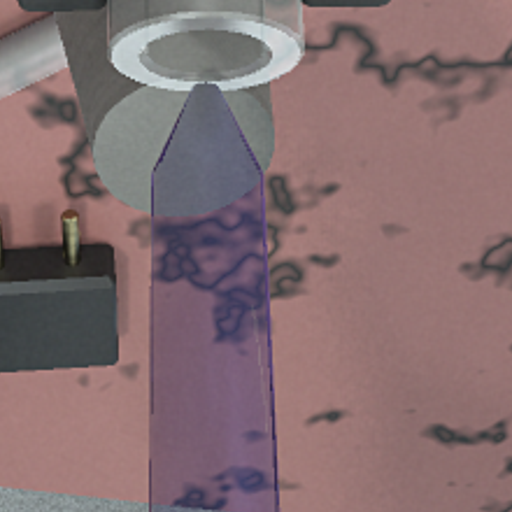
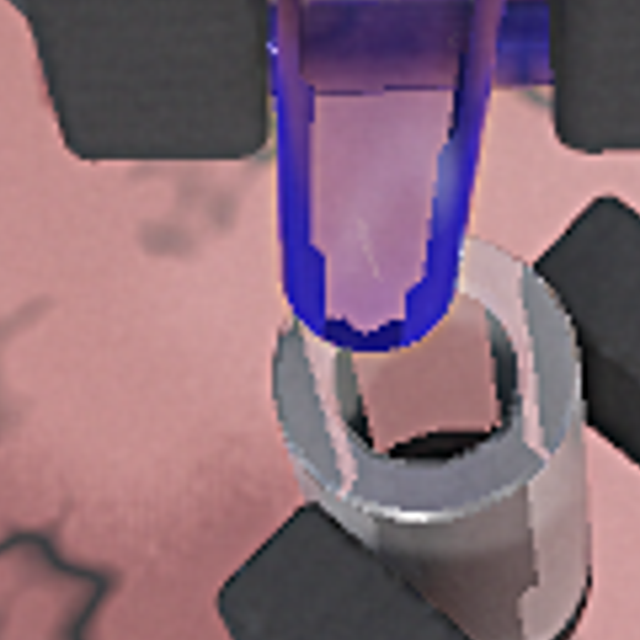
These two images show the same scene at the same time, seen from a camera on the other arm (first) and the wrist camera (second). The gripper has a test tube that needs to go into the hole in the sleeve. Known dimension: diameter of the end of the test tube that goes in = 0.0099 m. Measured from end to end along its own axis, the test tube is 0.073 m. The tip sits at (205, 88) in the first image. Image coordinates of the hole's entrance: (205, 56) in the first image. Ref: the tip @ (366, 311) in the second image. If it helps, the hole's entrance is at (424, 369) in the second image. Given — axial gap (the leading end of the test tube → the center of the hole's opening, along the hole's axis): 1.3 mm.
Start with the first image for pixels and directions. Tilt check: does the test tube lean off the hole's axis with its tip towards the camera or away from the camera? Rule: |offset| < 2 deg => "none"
away
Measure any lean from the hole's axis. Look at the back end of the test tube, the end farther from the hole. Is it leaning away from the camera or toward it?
Toward it
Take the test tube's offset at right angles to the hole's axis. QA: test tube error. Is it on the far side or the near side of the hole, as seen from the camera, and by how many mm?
Far side, 4.5 mm
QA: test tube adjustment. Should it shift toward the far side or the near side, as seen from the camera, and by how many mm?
Near side, 4.5 mm
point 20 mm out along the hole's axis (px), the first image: (211, 281)
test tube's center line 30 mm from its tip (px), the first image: (212, 422)
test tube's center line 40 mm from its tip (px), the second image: (384, 59)
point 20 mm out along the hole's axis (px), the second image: (397, 231)
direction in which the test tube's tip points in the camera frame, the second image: [0.02, 0.40, 0.92]
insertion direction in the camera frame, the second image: [0.12, 0.48, 0.87]
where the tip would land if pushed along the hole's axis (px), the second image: (368, 319)
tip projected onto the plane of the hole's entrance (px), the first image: (205, 75)
